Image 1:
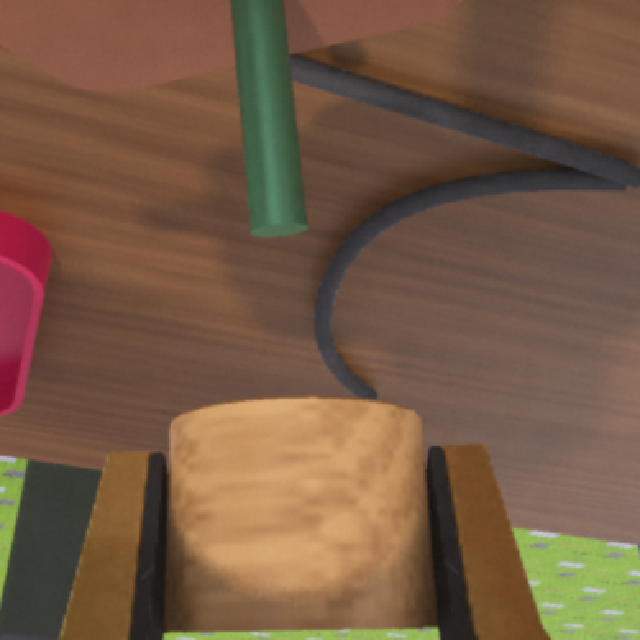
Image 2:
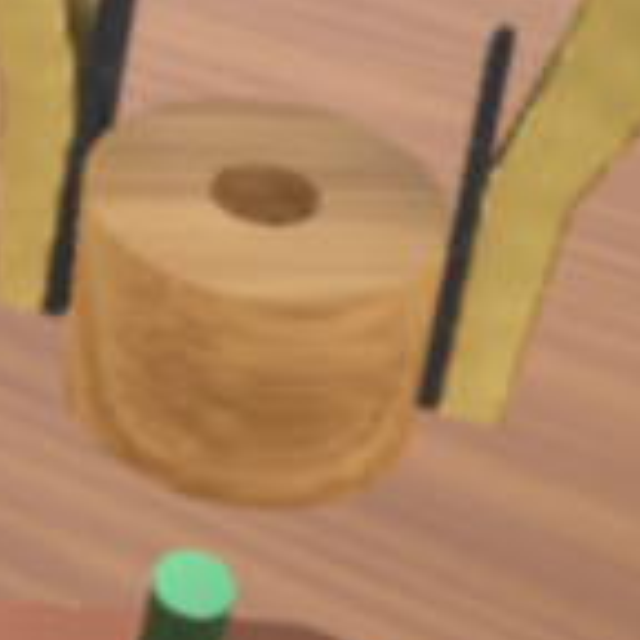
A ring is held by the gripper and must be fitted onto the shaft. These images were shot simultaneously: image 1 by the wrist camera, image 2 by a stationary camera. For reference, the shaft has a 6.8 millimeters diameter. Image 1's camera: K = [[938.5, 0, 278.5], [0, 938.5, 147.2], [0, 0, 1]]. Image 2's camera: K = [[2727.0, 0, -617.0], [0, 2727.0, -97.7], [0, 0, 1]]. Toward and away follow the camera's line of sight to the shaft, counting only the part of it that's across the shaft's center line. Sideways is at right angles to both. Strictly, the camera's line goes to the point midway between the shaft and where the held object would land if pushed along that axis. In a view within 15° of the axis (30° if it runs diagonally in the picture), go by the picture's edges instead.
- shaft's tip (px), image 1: (279, 230)
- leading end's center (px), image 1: (295, 422)
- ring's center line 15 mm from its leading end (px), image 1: (299, 576)
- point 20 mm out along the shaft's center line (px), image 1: (296, 407)
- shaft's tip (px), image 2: (193, 583)
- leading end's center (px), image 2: (235, 398)
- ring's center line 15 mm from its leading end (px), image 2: (257, 245)
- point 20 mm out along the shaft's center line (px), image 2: (229, 431)
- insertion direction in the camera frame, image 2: [0.05, 0.76, 0.64]
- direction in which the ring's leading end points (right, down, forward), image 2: [0.04, 0.87, 0.49]
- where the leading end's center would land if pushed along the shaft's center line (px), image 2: (196, 563)
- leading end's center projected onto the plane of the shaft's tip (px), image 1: (276, 226)

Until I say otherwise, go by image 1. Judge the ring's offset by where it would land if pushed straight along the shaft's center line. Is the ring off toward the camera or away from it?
toward

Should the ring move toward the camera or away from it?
away

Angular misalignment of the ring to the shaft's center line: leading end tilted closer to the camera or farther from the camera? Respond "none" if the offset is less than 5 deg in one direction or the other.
farther

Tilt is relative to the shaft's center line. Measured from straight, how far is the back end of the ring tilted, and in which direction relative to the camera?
9.8°, toward the camera

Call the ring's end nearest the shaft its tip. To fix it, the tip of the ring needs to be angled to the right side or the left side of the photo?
It needs to be angled to the left side.

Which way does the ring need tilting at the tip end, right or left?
Left
